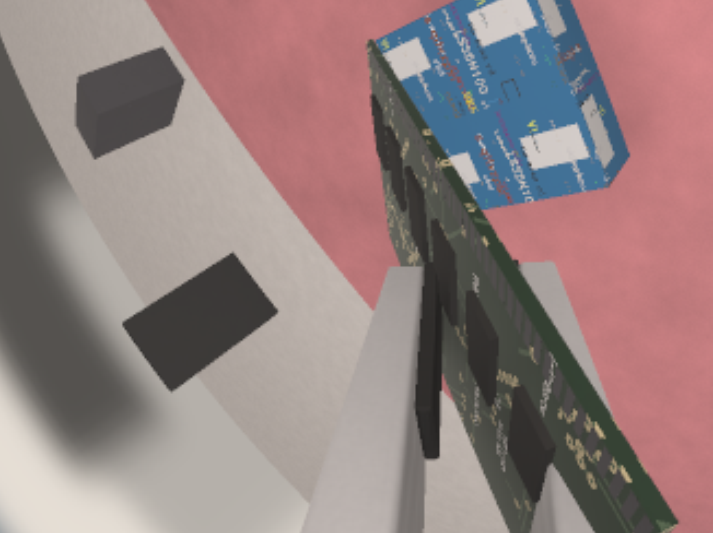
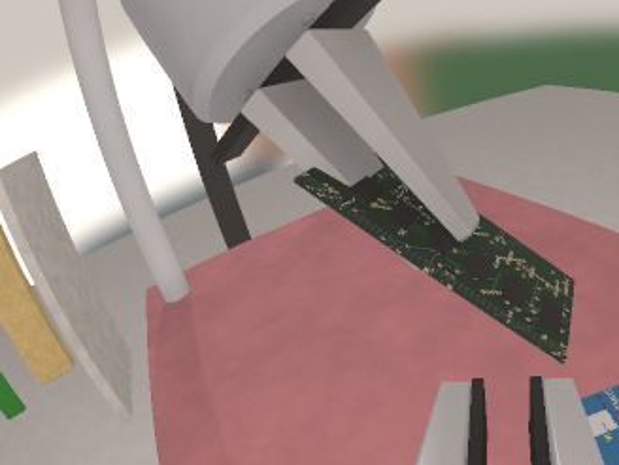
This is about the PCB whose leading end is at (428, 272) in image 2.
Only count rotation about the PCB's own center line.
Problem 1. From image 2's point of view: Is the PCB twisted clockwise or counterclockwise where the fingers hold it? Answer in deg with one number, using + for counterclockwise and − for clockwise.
18.8
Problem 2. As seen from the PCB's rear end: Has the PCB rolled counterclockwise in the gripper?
No
